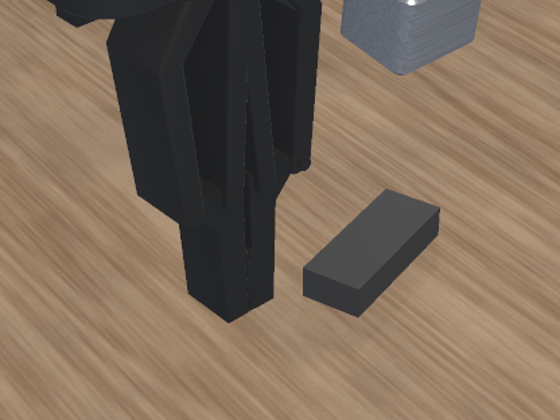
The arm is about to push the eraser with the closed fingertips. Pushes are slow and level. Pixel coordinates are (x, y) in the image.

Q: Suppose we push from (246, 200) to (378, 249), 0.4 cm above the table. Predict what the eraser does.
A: It slides, and turns clockwise by about 15° (seen from above).
